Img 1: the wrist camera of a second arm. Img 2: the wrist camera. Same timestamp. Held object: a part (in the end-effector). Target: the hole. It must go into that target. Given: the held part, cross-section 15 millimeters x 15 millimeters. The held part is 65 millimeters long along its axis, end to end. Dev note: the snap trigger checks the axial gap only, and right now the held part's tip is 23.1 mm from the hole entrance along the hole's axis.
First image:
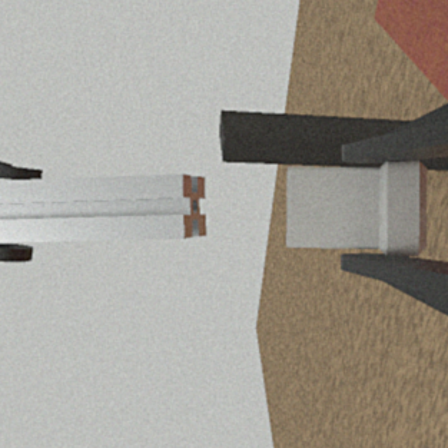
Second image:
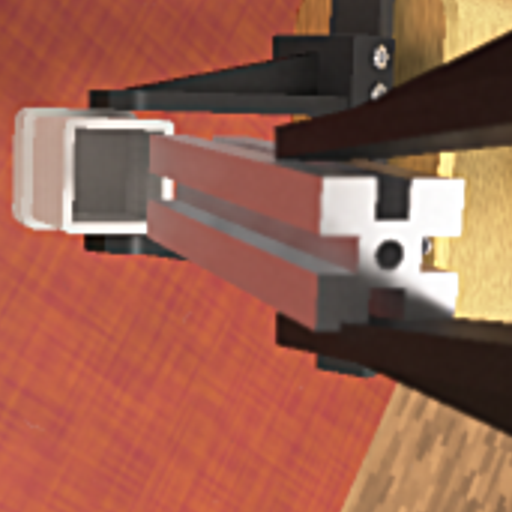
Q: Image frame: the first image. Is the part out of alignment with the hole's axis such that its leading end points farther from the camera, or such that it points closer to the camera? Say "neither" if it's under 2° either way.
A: Closer
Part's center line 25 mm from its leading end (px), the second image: x=254, y=206
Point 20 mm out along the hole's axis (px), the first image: x=213, y=206
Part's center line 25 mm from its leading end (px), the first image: x=100, y=209
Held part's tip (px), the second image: x=197, y=186
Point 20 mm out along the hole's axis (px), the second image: x=159, y=184
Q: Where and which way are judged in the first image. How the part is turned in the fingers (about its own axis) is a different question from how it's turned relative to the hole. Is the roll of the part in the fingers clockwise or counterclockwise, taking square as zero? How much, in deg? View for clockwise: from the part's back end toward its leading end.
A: 1° clockwise
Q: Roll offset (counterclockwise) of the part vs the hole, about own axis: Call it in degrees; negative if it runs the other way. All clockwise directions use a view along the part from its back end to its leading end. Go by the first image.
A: 0
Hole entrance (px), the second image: x=119, y=176
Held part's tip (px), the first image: x=195, y=206
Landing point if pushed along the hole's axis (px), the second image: x=146, y=177
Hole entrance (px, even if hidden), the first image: x=292, y=207
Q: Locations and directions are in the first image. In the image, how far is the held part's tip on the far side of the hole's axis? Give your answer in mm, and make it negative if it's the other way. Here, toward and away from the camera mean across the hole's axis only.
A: -4.8
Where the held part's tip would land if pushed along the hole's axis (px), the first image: x=289, y=207
